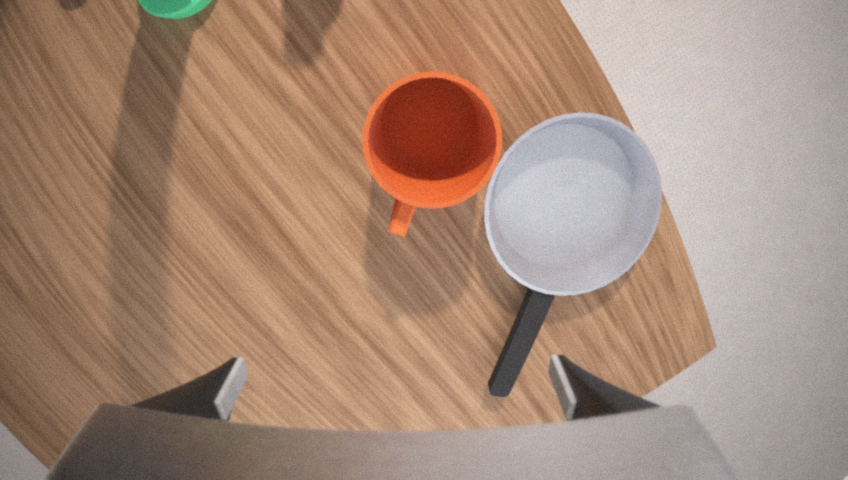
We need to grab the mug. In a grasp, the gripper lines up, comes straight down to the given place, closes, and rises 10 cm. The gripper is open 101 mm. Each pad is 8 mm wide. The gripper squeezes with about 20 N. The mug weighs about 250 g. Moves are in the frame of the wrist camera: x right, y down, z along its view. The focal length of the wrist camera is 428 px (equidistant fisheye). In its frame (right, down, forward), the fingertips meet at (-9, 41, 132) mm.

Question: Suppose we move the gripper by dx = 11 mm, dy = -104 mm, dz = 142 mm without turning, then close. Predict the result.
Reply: It's held firmly, and lifts cleanly.
